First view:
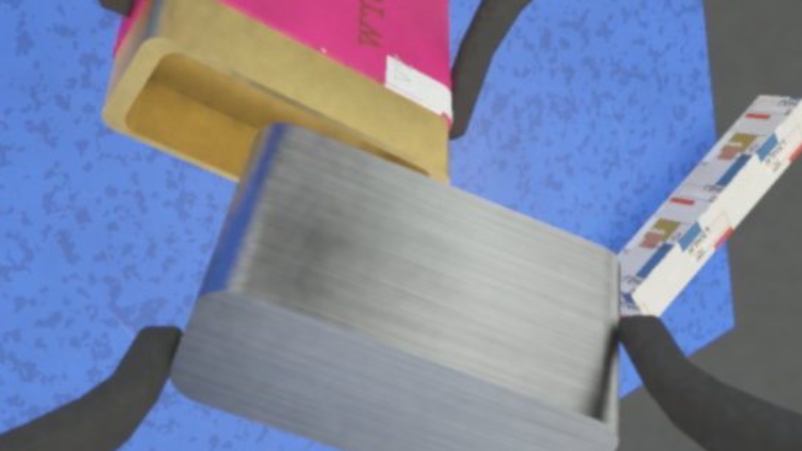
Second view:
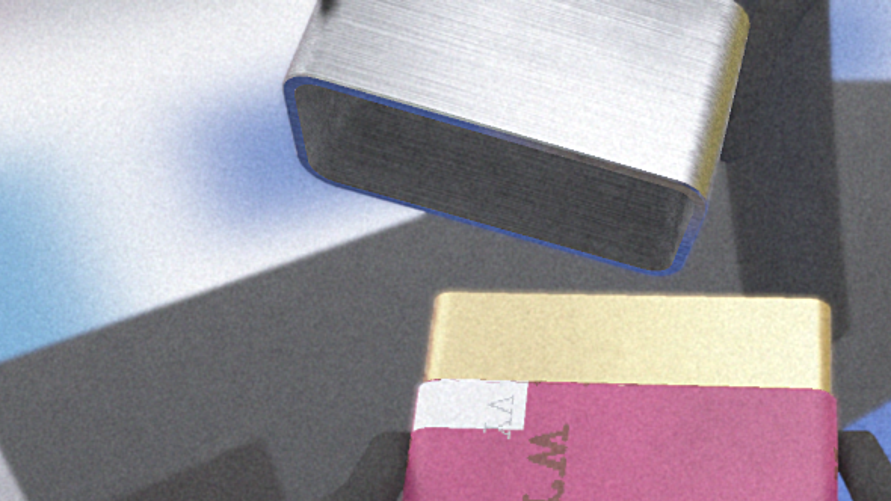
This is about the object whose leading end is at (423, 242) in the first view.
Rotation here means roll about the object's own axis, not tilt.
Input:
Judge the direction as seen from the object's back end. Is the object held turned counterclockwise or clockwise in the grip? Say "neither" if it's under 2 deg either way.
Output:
clockwise

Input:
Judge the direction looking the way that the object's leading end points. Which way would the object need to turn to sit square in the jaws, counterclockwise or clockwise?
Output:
counterclockwise

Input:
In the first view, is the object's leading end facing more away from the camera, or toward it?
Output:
away
